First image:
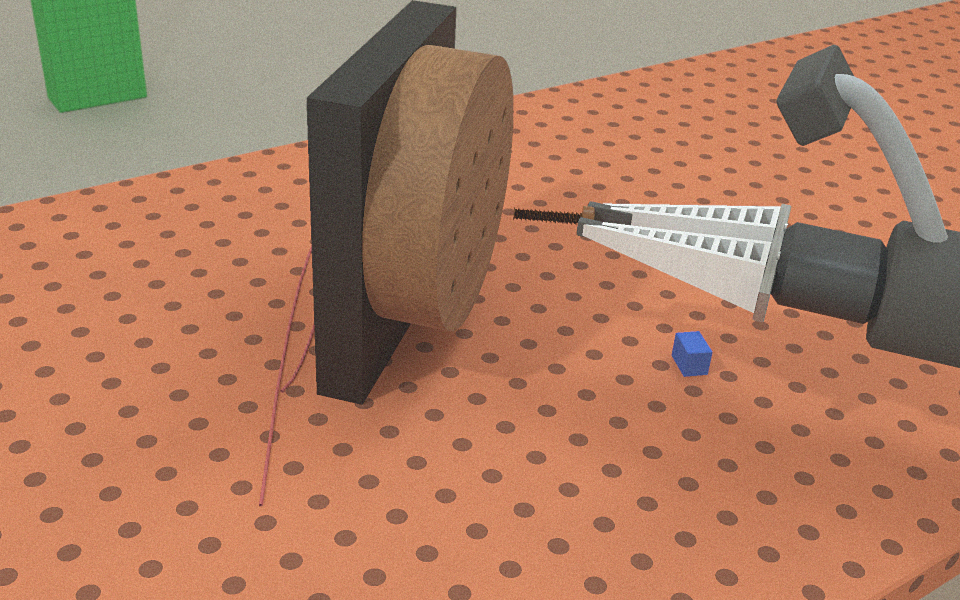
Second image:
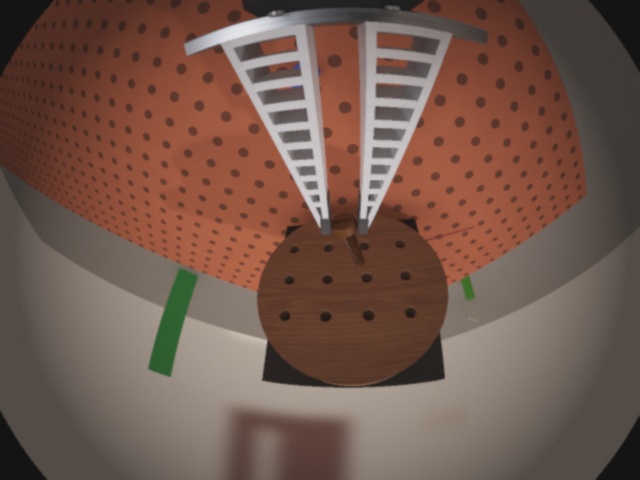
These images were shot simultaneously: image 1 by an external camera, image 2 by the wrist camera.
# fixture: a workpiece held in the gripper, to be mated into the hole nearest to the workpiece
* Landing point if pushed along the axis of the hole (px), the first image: [474, 206]
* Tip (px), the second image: [359, 262]
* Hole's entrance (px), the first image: [472, 211]
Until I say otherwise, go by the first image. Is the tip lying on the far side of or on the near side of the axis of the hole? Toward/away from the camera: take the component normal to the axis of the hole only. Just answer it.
Far side
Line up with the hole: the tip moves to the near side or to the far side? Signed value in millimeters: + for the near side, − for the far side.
5
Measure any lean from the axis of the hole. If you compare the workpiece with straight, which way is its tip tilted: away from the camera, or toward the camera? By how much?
Toward the camera, 10 degrees
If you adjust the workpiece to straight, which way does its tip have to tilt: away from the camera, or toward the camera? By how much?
Away from the camera, 10 degrees
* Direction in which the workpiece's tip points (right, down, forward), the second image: [0.35, 0.58, 0.73]
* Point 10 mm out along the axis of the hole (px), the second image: [367, 271]
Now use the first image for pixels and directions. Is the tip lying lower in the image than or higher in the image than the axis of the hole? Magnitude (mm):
3 mm higher
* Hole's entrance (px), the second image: [366, 277]
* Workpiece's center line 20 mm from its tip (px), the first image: [547, 216]
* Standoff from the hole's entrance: 23 mm
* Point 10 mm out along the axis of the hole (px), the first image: [488, 214]
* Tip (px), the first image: [513, 213]
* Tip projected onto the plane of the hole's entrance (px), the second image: [360, 278]
